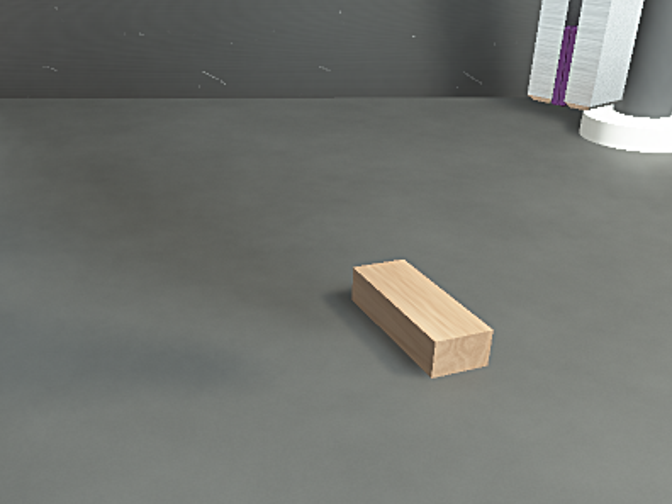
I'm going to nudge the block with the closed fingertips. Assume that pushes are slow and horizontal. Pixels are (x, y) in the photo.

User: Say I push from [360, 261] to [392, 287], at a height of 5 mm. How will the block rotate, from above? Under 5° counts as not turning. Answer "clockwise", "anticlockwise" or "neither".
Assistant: neither
